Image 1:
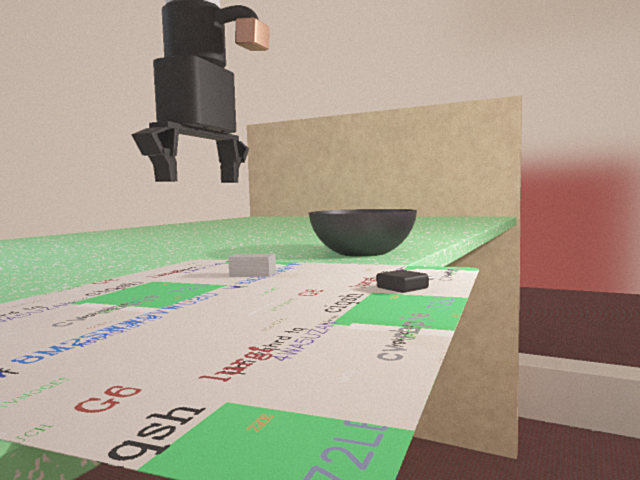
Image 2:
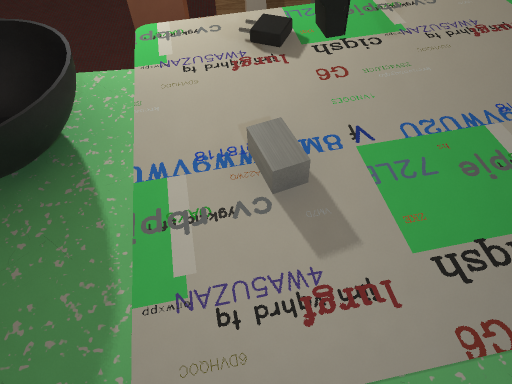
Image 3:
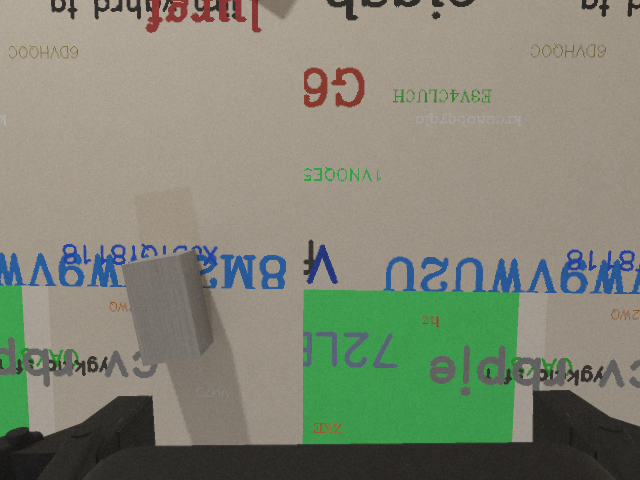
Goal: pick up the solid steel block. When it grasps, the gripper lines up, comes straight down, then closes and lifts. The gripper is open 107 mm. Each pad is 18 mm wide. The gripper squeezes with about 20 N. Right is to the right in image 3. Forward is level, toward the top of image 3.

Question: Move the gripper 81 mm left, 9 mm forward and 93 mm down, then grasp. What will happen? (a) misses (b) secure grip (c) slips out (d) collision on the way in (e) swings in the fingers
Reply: b

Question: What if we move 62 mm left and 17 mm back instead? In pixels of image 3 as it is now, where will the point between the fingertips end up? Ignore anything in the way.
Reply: [127, 474]

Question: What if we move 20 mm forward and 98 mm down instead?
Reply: [338, 285]
